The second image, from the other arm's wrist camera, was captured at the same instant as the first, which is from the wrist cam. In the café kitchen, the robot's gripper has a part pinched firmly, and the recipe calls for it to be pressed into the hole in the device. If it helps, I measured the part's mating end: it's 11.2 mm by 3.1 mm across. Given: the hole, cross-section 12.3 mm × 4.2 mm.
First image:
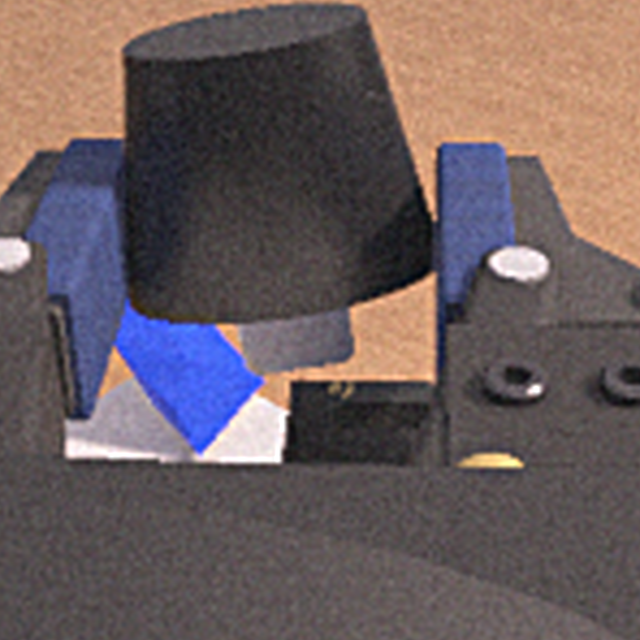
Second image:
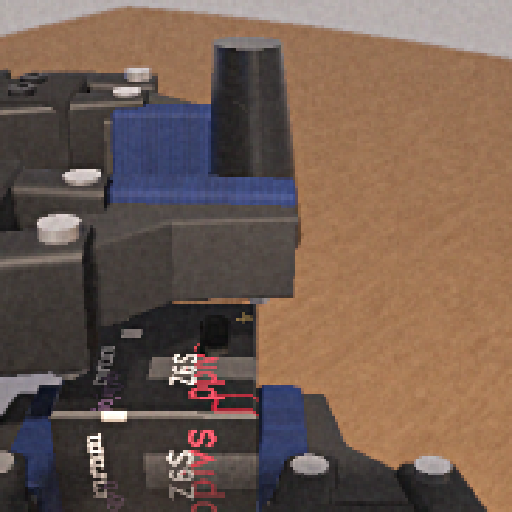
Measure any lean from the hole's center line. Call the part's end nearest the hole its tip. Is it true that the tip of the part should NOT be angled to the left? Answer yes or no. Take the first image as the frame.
no
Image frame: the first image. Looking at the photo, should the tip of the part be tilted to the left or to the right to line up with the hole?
To the left.
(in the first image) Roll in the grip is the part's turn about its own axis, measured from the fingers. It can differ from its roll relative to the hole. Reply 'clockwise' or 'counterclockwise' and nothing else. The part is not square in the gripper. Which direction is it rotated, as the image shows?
counterclockwise
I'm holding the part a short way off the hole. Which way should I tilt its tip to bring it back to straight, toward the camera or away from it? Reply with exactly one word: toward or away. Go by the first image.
toward
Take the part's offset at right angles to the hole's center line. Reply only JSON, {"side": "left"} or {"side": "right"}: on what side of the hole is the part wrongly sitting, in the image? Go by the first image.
{"side": "left"}
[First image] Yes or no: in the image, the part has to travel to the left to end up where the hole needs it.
No
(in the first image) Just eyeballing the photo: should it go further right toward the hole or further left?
It should go further right.
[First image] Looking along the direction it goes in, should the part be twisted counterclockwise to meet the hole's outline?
No.
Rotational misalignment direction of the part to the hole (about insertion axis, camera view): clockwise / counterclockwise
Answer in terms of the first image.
counterclockwise
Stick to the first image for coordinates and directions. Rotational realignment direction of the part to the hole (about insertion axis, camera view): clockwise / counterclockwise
clockwise
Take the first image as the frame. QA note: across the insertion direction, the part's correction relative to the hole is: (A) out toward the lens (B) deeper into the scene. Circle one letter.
A
